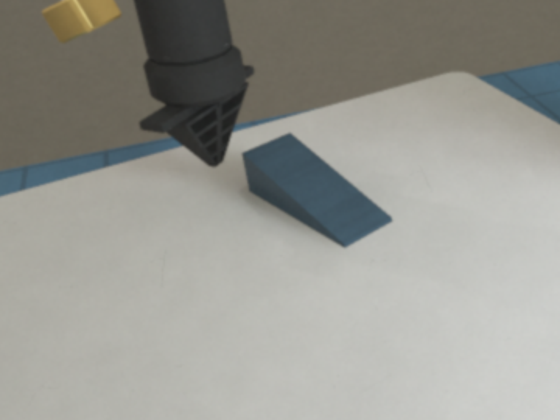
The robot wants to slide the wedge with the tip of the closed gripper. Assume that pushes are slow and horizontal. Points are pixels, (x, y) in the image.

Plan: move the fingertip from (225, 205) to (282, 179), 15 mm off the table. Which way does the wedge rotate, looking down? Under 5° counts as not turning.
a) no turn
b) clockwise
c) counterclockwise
b
